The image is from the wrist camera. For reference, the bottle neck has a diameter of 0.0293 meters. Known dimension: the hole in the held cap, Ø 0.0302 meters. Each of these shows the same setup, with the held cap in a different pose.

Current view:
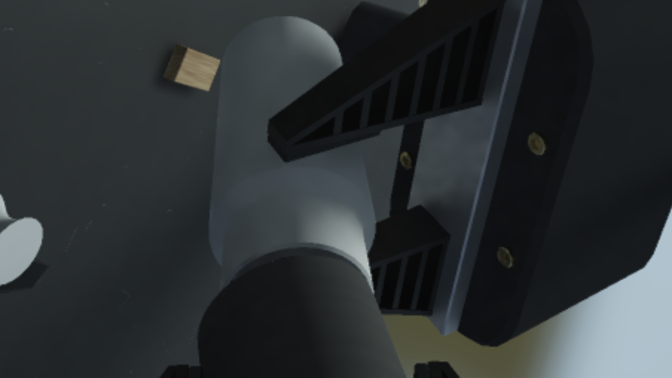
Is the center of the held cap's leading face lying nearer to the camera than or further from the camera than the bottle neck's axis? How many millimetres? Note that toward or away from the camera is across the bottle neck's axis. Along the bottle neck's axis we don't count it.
Further, 0.1 mm
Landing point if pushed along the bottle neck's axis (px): (287, 304)

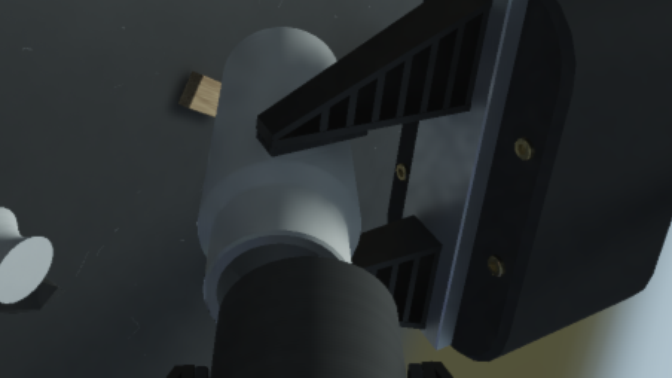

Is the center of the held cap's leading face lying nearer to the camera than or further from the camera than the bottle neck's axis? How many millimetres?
0.0 mm
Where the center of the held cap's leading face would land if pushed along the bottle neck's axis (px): (307, 292)

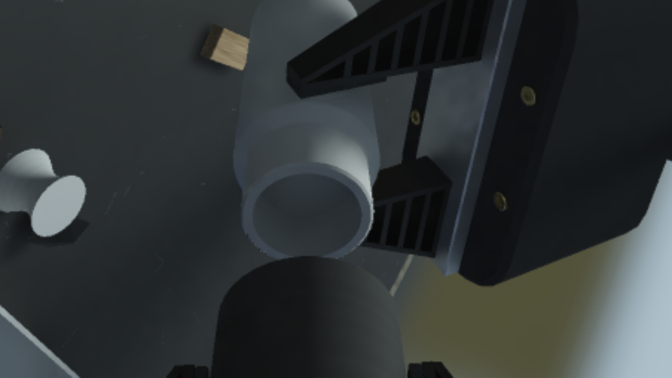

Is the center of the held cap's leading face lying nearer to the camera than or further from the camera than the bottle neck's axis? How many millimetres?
0.0 mm
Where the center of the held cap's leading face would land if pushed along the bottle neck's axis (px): (307, 216)

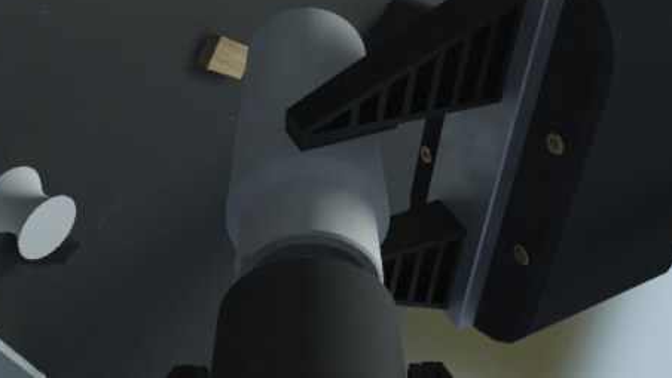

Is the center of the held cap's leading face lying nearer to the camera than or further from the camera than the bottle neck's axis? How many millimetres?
0.0 mm
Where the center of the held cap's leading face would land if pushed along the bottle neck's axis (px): (307, 289)

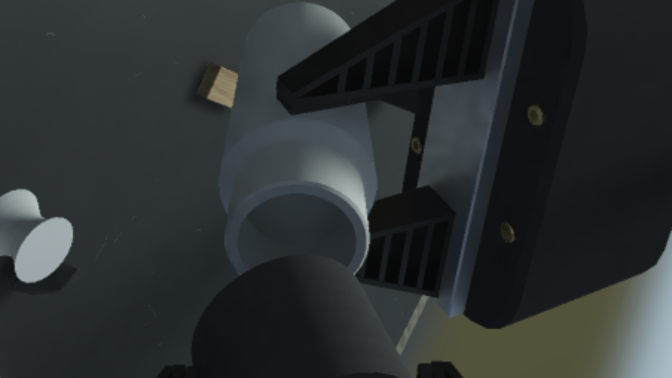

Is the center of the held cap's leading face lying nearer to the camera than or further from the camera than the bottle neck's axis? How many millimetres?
Further, 6.5 mm
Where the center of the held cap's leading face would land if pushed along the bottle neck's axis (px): (283, 268)

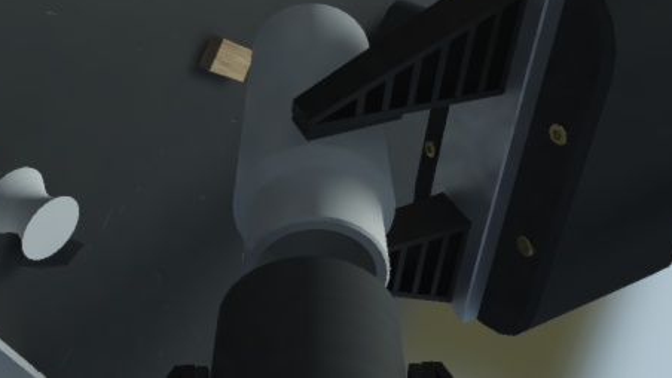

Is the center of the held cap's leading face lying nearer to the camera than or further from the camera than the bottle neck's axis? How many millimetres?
Further, 1.2 mm
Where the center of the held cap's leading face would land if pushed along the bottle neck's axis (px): (307, 280)

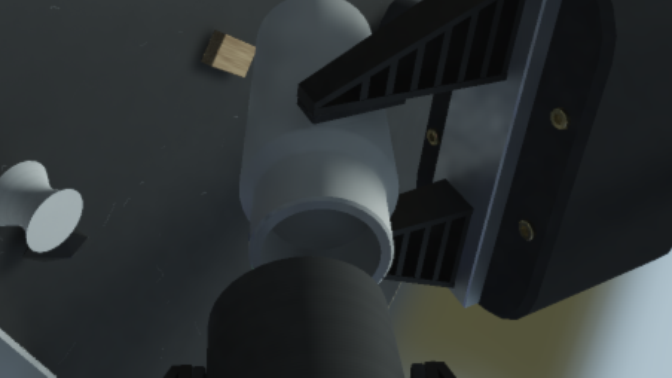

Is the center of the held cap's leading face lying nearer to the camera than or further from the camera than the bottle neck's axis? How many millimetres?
Further, 2.7 mm
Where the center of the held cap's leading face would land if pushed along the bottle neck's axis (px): (299, 265)

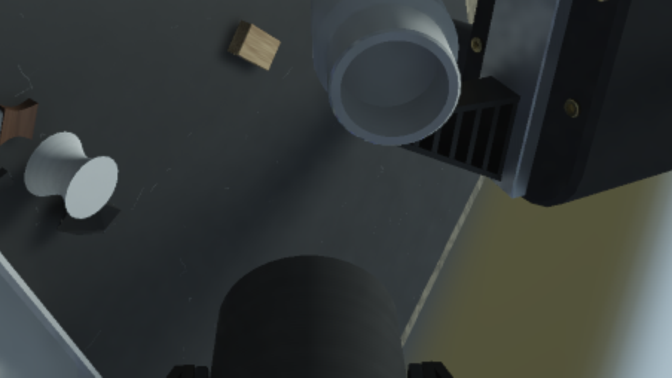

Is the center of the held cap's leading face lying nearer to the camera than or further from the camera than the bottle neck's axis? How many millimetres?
Further, 26.0 mm
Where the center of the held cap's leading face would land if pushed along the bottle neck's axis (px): (306, 197)
